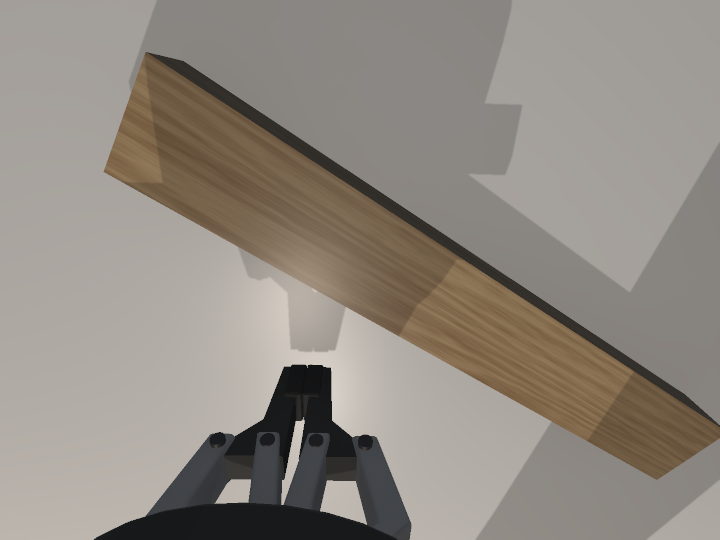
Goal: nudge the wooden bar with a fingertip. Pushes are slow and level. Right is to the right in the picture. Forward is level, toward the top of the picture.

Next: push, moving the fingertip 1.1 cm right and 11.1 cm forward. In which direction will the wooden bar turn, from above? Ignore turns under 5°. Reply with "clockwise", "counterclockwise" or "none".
clockwise

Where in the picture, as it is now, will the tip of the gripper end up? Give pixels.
[323, 64]

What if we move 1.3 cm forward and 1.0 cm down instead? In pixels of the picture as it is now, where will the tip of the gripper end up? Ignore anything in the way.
[308, 337]

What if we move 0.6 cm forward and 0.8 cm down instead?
[309, 353]
